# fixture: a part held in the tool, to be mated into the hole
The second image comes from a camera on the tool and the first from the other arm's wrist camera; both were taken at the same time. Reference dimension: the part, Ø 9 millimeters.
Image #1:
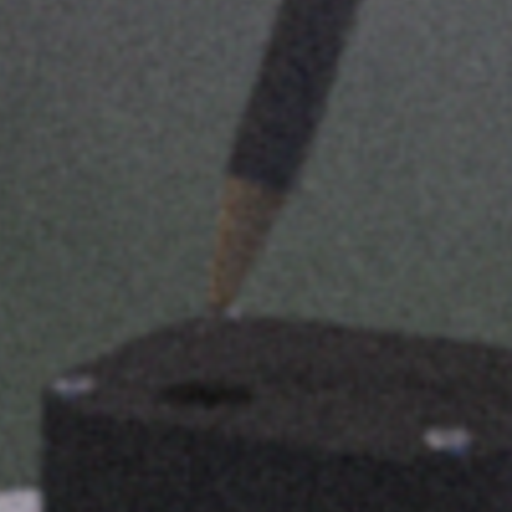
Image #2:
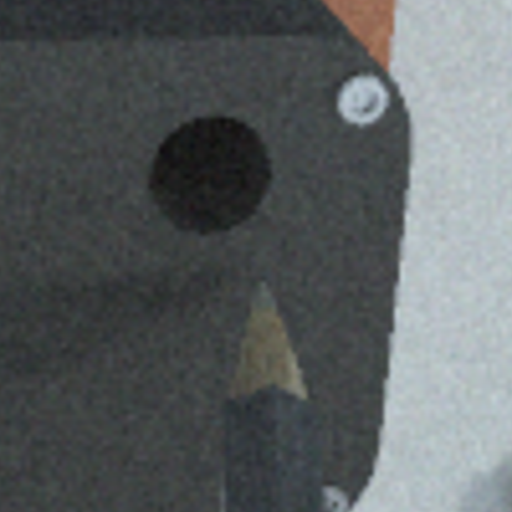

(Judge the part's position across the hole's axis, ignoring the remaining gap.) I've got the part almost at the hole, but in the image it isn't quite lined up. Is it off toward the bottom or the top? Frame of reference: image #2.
bottom

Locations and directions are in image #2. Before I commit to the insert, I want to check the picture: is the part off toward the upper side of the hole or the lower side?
It's off toward the lower side in the picture.

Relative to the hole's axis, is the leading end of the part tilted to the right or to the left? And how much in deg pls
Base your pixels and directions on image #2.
14° right

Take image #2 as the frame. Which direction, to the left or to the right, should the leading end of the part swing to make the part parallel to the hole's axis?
left

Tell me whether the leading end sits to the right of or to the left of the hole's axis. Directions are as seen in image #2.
right

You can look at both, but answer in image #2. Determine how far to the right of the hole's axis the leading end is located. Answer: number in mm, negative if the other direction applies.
3.7

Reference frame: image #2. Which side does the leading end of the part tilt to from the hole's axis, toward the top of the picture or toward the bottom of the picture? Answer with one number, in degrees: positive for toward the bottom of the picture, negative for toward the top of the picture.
-10

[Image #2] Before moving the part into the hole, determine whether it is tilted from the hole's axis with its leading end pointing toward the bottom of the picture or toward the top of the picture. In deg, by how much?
10° up
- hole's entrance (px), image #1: [206, 394]
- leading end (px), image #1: [205, 343]
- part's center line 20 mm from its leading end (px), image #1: [260, 181]
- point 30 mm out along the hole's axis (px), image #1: [216, 128]
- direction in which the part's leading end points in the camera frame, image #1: [-0.32, 0.95, 0.00]
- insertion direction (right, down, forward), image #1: [-0.05, 0.99, 0.11]
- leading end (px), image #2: [263, 286]
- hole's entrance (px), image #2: [210, 175]
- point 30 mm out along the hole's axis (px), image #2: [308, 326]
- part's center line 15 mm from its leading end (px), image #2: [267, 391]
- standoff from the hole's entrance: 3.3 mm
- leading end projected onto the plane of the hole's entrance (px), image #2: [253, 271]
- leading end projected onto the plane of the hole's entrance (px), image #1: [204, 370]
